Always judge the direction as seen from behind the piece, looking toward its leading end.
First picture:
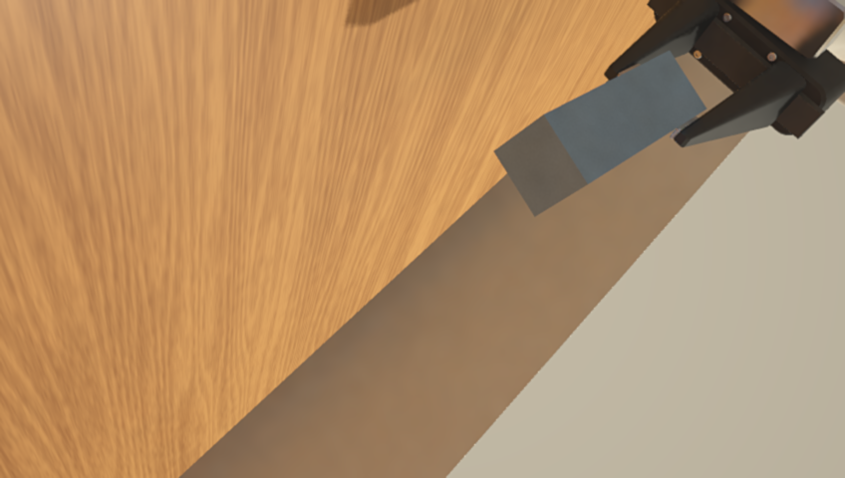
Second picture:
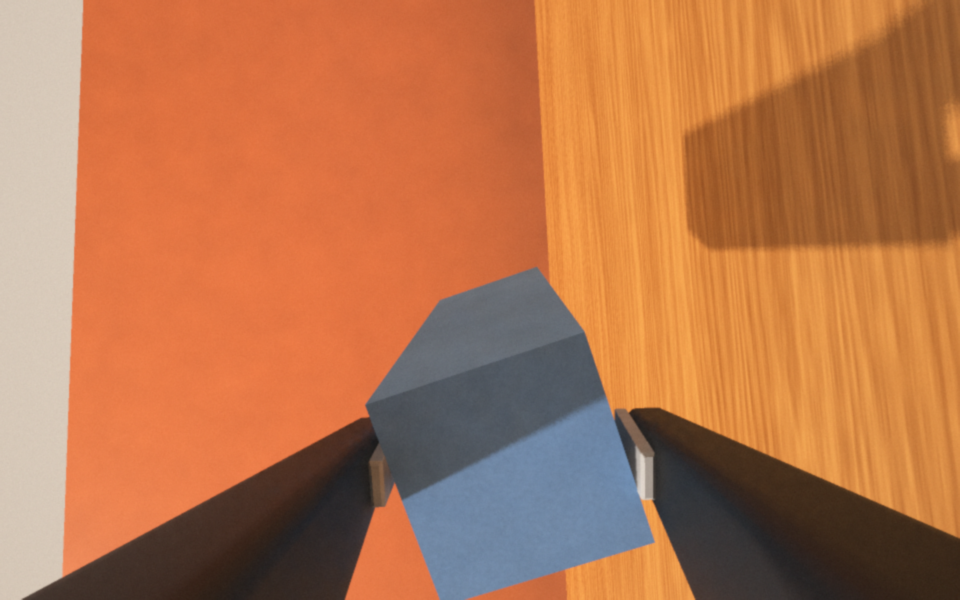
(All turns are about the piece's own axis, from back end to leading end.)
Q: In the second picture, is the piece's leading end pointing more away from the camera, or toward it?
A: away
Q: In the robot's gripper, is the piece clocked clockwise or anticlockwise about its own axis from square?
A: anticlockwise
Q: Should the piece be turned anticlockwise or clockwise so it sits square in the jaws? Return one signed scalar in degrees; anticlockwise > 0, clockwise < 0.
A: -16.5
